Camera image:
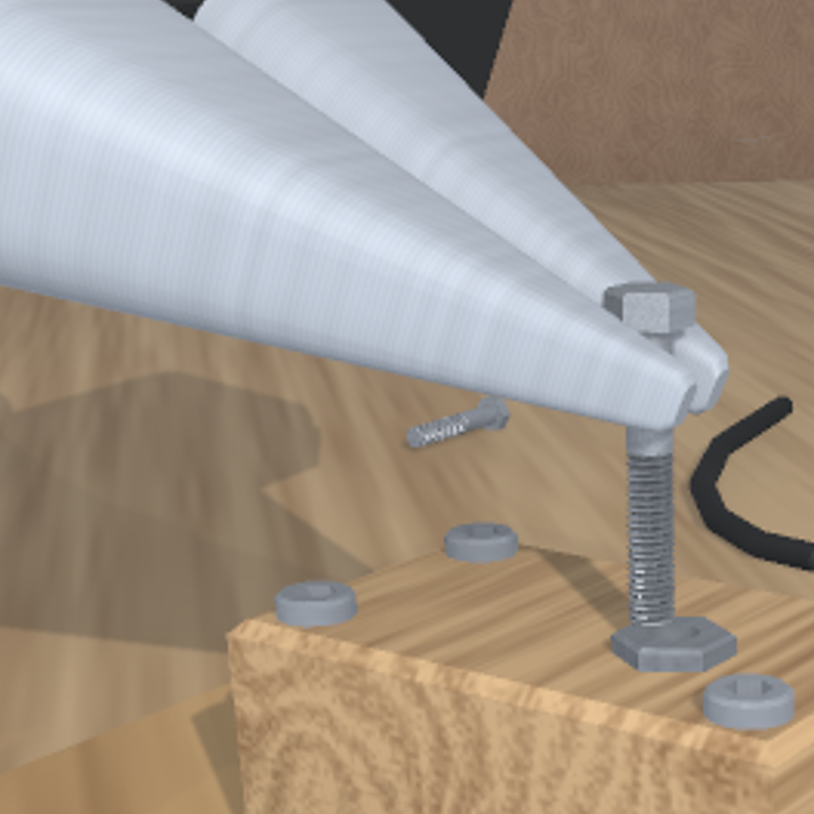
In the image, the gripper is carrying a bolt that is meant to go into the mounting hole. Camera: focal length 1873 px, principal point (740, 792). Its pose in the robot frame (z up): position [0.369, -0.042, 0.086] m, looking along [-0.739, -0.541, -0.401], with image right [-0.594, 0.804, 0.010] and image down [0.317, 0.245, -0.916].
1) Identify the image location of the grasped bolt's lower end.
(651, 619)

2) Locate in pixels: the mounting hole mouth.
(673, 632)

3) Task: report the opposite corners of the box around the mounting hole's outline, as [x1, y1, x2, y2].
[648, 623, 699, 640]

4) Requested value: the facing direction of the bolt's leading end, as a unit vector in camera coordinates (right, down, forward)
[-0.01, 0.92, 0.40]

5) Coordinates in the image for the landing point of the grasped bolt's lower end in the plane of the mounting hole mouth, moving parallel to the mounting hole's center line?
(651, 621)

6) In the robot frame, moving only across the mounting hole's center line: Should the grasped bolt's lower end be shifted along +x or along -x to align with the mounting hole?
+x

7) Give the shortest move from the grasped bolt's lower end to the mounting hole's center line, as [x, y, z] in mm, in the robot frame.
[1.0, 3.2, 0.0]

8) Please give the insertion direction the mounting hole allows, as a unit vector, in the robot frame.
[0.00, 0.00, -1.00]

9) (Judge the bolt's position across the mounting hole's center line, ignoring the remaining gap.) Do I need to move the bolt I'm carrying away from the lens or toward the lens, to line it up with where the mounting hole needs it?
I need to move it toward the lens.

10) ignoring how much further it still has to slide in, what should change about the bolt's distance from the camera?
make it closer
